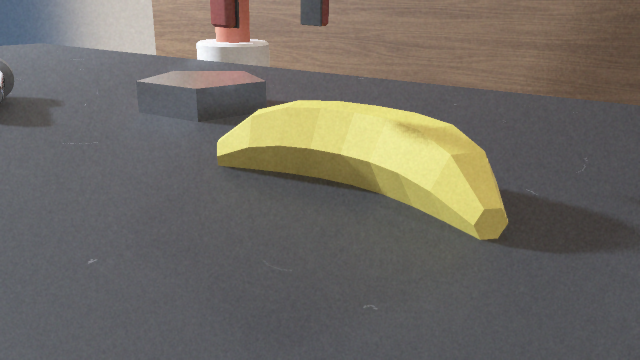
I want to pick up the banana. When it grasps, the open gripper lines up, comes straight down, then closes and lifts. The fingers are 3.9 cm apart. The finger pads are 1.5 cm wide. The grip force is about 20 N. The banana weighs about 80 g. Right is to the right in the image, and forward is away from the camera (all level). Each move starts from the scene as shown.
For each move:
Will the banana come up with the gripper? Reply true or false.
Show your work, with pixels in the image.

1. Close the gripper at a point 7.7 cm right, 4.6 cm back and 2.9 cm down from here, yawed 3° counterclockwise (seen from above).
Open fingertips: (444, 127) and (510, 113)
Their height above the table: 3.4 cm
Way in: clear.
Between the pads: nothing. They close 0.5 cm short of it.
Answer: false

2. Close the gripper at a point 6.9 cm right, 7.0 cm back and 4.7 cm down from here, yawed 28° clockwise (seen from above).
Open fingertips: (409, 192) and (523, 188)
Their height above the table: 1.6 cm
Way in: clear.
The fingers overlap it by 0.6 cm from their tips.
They meet a corner or a slope.
That's too steep for friction to hold.
Answer: false
